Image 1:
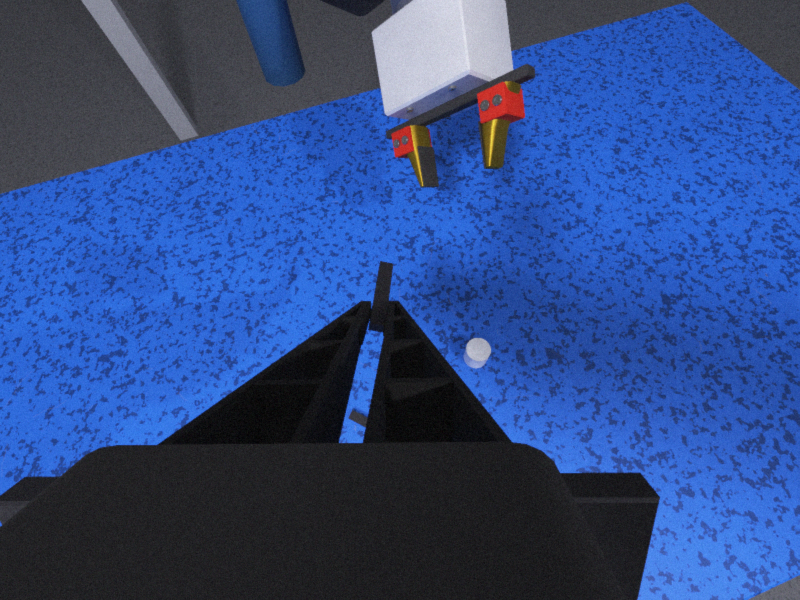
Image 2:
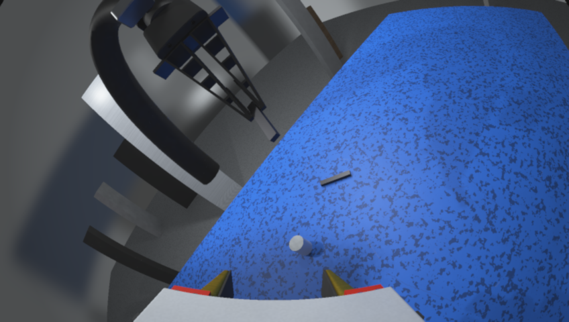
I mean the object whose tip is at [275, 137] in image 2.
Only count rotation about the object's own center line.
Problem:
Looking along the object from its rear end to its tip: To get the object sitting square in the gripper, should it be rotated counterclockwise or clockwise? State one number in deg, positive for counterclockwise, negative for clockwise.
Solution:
13.4
